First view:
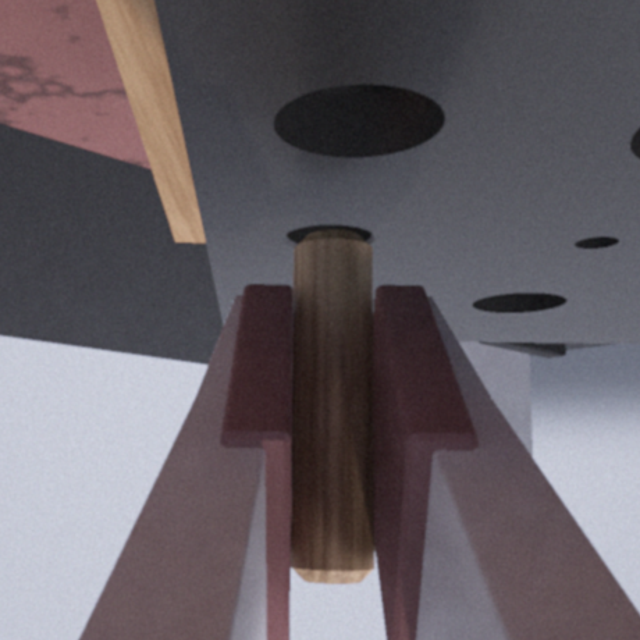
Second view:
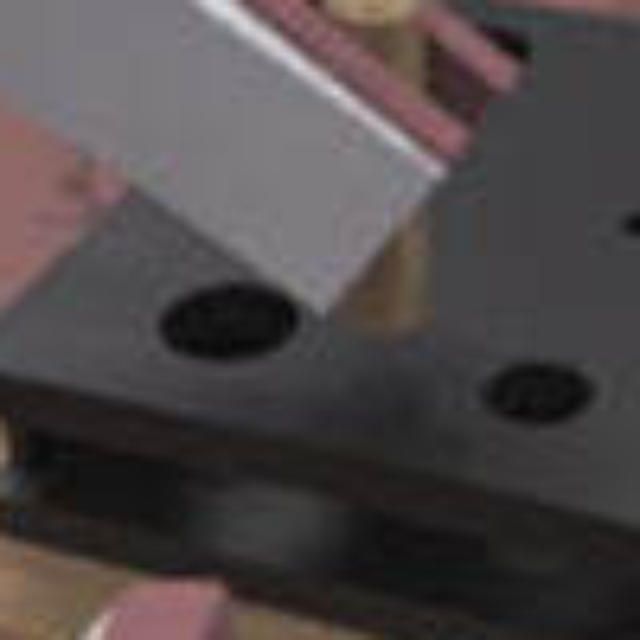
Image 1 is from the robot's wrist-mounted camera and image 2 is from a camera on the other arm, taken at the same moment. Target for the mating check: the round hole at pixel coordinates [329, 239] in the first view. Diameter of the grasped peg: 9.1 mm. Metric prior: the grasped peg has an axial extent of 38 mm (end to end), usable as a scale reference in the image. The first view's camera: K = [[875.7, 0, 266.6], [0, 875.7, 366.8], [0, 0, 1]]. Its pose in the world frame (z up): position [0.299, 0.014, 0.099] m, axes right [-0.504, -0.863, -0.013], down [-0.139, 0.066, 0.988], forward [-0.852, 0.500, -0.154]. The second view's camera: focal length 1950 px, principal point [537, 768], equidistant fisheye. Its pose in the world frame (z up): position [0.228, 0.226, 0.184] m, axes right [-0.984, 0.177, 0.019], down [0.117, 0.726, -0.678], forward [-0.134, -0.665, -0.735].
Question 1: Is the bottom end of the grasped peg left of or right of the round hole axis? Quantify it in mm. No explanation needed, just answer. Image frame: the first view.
right, 0.5 mm
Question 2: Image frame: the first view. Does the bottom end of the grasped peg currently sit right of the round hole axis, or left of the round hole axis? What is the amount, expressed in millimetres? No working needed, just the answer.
right, 0.5 mm
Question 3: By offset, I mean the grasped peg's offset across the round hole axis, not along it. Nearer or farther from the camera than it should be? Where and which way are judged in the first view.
nearer
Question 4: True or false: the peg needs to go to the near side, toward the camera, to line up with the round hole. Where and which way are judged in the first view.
False
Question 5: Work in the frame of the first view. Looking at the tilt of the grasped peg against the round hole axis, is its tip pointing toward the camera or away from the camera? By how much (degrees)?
0°
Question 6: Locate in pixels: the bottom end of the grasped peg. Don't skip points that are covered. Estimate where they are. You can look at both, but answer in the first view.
[333, 238]
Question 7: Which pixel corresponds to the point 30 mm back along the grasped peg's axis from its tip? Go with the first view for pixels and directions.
[332, 503]
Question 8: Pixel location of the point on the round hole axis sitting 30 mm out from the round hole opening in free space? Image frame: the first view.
[328, 463]
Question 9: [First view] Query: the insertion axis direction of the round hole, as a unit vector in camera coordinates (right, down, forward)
[0.01, -0.99, 0.15]
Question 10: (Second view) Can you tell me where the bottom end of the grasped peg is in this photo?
[382, 320]
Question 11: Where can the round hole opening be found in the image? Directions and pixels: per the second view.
[537, 390]
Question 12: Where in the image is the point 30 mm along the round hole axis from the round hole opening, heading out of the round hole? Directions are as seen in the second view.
[542, 138]
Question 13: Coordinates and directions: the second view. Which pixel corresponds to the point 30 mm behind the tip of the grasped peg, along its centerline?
[374, 66]
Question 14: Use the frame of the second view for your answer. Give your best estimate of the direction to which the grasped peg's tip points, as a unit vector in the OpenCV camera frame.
[-0.02, 0.68, 0.73]
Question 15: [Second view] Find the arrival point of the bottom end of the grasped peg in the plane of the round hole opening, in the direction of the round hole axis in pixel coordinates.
[384, 360]
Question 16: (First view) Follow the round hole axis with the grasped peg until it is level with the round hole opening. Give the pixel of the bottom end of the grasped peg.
[333, 195]
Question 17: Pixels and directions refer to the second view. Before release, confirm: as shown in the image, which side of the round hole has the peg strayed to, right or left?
Left
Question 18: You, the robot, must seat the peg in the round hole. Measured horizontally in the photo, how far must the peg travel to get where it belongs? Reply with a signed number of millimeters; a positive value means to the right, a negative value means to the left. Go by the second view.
+16.0 mm
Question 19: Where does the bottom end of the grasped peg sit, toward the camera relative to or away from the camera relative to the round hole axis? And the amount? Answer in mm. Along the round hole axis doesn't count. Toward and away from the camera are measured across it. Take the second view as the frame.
away, 5.7 mm
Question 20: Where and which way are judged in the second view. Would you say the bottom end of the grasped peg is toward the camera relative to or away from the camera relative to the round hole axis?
away
